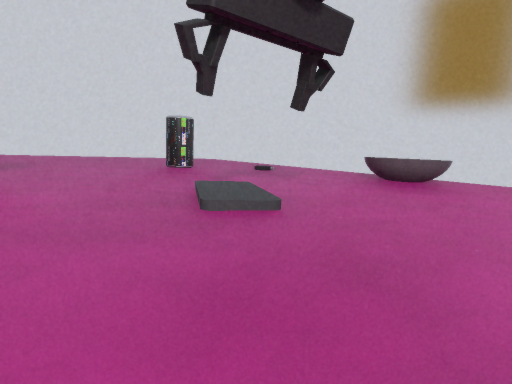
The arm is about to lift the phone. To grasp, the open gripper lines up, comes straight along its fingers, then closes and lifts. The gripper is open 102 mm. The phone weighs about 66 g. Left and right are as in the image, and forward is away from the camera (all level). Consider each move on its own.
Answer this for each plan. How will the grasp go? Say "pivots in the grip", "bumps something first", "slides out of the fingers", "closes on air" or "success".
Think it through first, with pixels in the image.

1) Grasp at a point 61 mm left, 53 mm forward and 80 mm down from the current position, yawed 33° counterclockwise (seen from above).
Open fingertips: (176, 180) and (220, 174)
Their height above the table: 14 mm
Way in: clear.
Between the pads: nothing. They close 3 mm short of it.
Answer: closes on air

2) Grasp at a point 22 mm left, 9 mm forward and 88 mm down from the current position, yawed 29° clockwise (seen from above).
Open fingertips: (180, 189) and (278, 191)
Their height above the table: 7 mm
Way in: clear.
The fingers overlap it by 5 mm from their tips.
Width at the pads: 69 mm
Once gripped, the pads press on it about 10° from head-on.
Weight: about 66 g
Center of mass: (230, 192)
The pads can hold that.
Answer: success
